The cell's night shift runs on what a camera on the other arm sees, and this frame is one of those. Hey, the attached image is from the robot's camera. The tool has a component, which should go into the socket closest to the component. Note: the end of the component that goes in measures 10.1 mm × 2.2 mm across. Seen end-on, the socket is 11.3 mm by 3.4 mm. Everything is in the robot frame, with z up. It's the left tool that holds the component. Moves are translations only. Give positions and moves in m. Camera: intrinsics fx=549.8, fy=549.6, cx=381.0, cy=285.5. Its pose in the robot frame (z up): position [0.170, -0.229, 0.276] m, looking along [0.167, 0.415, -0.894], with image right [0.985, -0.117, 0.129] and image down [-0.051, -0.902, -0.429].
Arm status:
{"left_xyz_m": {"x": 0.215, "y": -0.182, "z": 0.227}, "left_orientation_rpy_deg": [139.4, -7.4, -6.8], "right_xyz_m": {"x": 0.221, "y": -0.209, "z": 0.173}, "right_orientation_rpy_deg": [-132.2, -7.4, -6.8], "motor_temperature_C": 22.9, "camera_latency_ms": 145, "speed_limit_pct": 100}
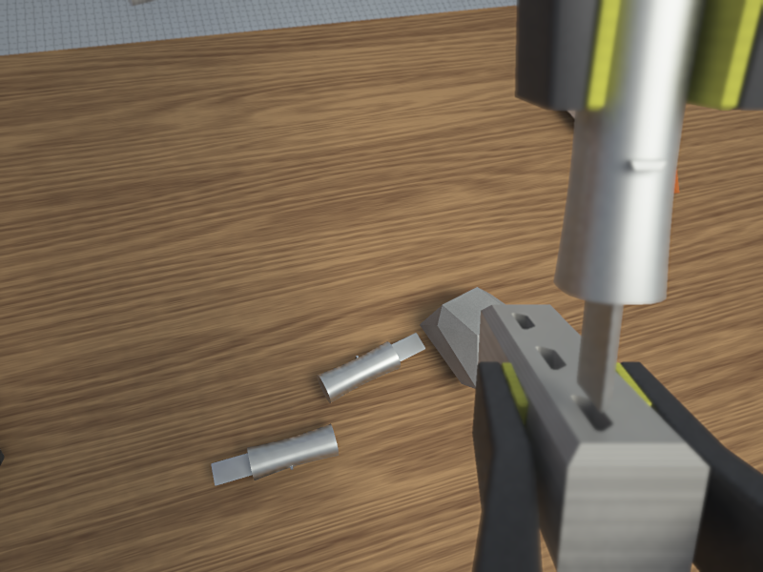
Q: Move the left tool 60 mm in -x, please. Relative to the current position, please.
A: {"x": -0.060, "y": 0.000, "z": 0.000}
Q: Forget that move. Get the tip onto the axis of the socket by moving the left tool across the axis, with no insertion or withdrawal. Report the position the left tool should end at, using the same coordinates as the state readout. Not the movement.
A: {"x": 0.215, "y": -0.182, "z": 0.227}
